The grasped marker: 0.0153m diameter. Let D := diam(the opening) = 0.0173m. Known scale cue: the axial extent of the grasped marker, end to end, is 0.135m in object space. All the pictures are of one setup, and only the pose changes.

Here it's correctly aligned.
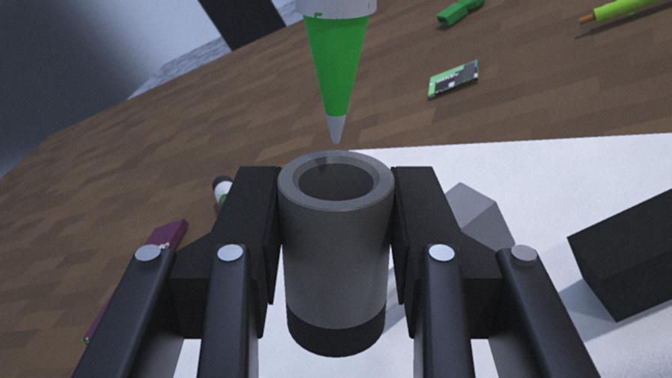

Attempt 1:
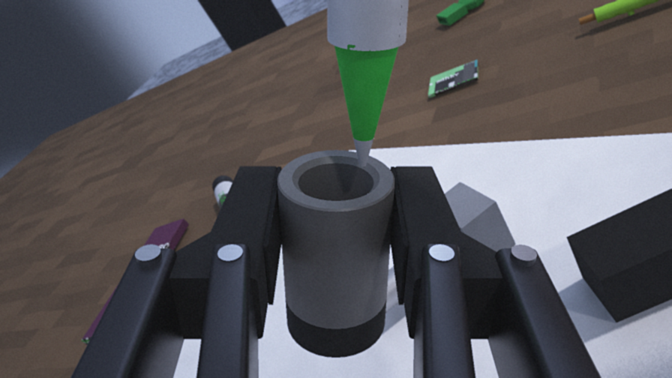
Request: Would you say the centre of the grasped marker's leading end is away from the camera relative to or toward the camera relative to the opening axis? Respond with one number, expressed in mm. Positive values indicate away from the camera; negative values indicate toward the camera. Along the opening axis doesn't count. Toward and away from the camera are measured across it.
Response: 0.4
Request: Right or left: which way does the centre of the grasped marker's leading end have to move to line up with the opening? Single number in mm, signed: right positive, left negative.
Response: -6.0
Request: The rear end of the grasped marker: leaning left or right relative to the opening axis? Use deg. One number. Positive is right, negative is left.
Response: 0
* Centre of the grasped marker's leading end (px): (362, 165)
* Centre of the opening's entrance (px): (336, 176)

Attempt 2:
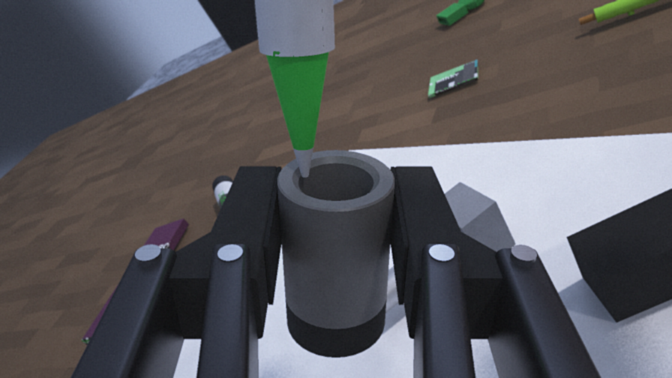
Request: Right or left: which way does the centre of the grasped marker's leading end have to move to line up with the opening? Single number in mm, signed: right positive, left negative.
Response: 7.0
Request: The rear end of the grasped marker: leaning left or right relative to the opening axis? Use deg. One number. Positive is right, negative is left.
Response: -2
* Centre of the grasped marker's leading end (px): (305, 176)
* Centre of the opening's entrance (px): (336, 176)

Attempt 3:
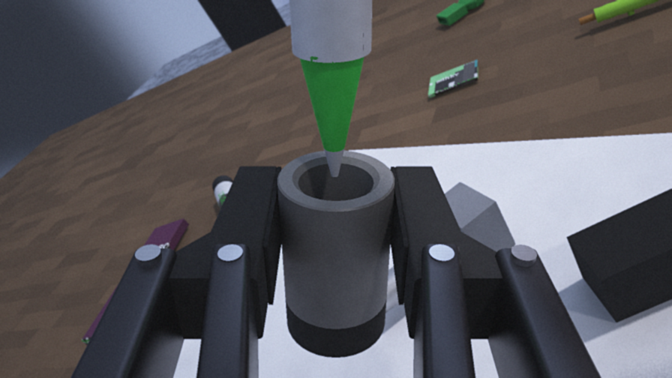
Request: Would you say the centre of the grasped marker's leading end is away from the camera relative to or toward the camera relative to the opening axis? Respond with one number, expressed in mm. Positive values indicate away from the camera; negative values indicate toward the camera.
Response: -2.0
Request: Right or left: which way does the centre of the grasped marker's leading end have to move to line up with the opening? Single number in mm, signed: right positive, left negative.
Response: 0.3
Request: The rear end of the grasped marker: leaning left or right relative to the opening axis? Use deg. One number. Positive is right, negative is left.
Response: -1
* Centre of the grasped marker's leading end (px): (334, 175)
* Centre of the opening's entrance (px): (336, 176)

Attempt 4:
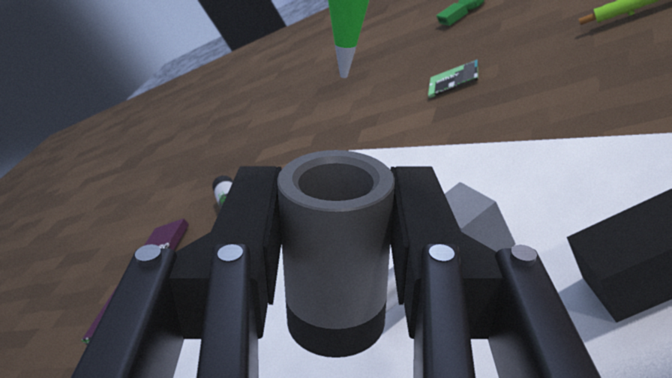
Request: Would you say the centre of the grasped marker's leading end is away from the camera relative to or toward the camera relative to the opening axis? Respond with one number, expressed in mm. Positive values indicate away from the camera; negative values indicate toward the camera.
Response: 6.2
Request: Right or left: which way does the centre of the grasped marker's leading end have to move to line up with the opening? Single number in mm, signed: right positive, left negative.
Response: -1.6
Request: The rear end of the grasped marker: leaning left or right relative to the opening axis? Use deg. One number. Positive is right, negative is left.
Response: 3
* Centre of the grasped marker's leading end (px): (343, 76)
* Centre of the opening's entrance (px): (336, 176)

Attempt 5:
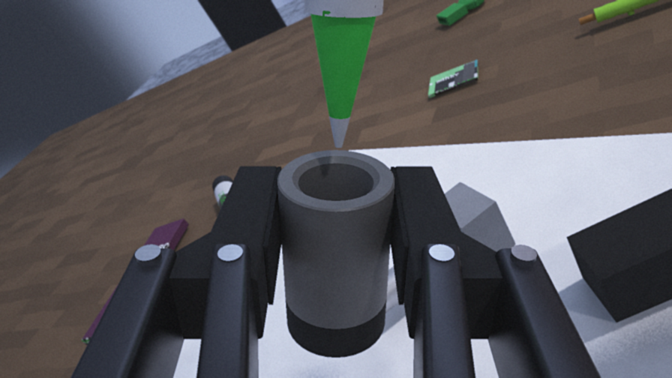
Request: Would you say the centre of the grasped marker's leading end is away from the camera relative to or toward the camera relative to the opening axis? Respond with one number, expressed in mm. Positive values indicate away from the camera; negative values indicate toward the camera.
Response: 0.1
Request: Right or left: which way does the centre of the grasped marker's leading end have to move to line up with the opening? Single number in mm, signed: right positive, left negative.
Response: -0.6
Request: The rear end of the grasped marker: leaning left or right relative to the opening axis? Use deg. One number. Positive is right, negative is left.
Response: 2
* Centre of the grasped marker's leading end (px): (338, 146)
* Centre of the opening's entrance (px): (336, 176)

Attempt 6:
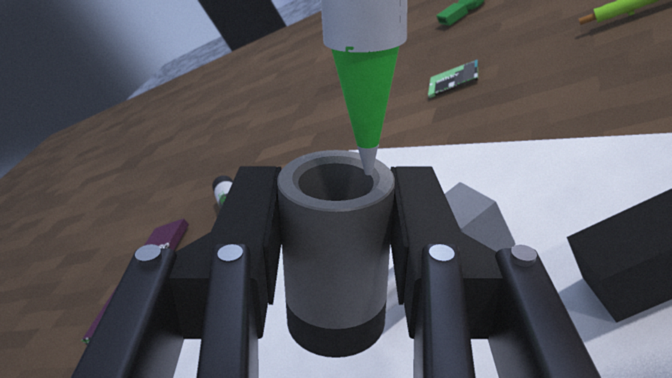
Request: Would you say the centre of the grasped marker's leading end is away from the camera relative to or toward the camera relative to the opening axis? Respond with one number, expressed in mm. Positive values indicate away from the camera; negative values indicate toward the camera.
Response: -6.1
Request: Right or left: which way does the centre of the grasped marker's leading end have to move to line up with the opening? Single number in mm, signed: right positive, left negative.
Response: -7.1
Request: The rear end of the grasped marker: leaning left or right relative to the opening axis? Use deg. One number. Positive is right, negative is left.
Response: -3
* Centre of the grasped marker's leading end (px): (368, 173)
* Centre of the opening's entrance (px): (336, 176)

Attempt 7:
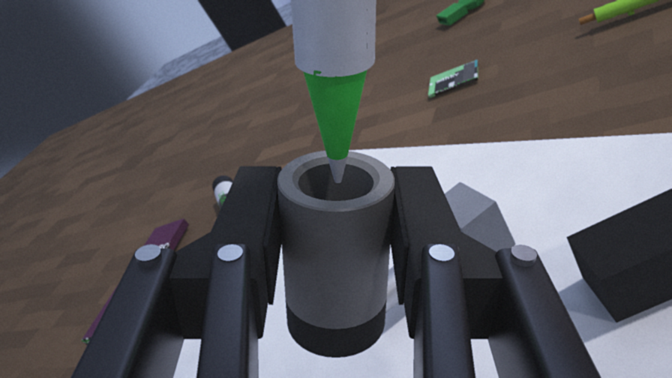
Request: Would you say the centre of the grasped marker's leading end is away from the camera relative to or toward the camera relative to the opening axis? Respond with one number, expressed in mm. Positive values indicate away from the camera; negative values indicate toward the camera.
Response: -2.2
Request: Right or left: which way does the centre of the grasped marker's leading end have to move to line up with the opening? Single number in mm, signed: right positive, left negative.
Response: -0.5
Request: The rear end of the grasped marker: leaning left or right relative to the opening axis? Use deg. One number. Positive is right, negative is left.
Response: -1
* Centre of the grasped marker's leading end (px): (338, 181)
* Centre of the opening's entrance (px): (336, 176)
